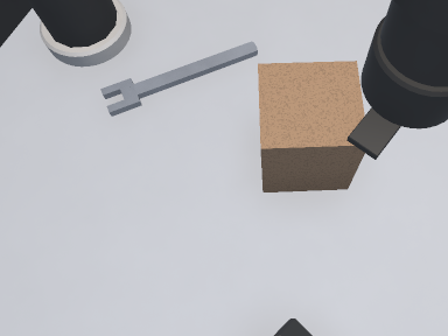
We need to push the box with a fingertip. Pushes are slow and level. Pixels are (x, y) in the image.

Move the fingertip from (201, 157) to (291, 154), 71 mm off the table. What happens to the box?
It slides, and turns counterclockwise by about 25° (seen from above).
